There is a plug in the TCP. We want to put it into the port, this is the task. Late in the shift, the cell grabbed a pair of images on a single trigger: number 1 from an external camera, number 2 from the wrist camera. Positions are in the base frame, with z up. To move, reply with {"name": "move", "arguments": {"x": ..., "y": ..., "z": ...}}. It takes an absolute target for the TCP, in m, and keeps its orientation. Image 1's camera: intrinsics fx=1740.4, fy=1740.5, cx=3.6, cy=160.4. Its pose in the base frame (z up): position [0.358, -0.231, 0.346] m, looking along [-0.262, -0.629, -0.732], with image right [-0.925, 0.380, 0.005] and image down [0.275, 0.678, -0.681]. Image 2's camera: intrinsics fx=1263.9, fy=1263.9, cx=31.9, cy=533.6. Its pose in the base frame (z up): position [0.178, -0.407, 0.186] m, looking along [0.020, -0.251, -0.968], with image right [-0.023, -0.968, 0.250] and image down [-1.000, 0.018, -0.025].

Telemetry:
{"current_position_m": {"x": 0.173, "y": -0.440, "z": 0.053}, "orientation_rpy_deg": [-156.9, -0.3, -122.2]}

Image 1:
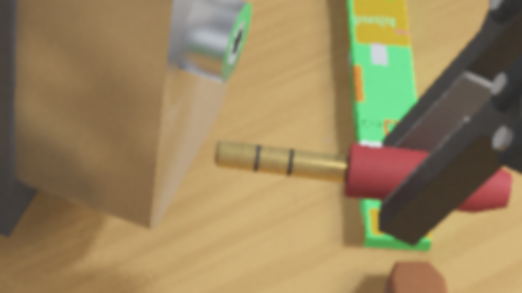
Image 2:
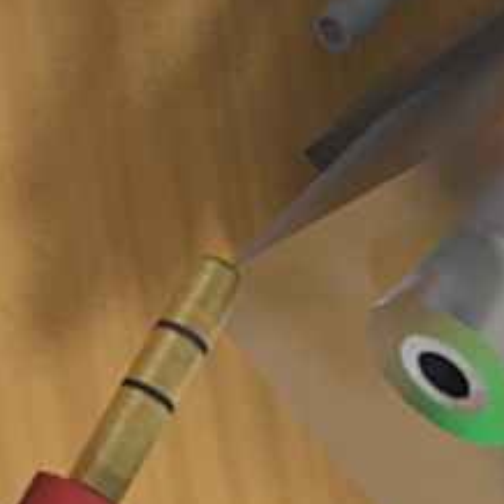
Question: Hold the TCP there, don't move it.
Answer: {"name": "move", "arguments": {"x": 0.173, "y": -0.440, "z": 0.053}}
